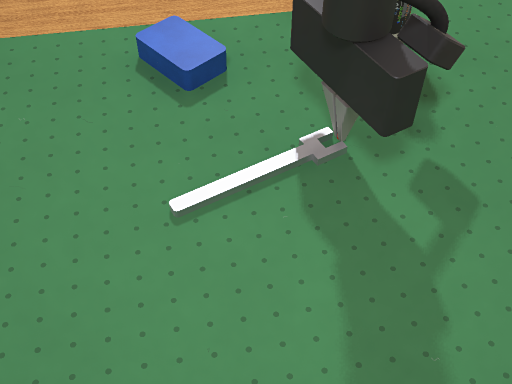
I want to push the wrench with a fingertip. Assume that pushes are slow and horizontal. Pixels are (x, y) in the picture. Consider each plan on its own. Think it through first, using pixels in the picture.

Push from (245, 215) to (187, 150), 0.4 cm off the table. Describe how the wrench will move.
Center of mass: (266, 169)
Looking along the push, its line passes 4.3 cm left of the center of mass.
Pushing on the left turns it clockwise.
Answer: It slides, and turns clockwise by about 40° (seen from above).

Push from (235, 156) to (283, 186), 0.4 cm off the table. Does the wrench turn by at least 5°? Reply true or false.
Center of mass: (266, 169)
Looking along the push, its line passes 0.5 cm right of the center of mass.
Pushing on the right turns it counterclockwise.
Answer: true

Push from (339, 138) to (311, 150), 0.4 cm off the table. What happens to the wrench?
Center of mass: (266, 169)
The line of the push goes through the center of mass.
That leaves almost no lever to turn it.
Answer: It slides along with almost no turn.

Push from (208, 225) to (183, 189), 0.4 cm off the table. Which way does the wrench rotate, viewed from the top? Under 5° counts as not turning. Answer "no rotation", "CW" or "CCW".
Center of mass: (266, 169)
Looking along the push, its line passes 7.1 cm left of the center of mass.
Pushing on the left turns it clockwise.
Answer: CW

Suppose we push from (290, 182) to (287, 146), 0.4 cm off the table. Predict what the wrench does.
Center of mass: (266, 169)
Looking along the push, its line passes 2.0 cm right of the center of mass.
Pushing on the right turns it counterclockwise.
Answer: It slides, and turns counterclockwise by about 15° (seen from above).
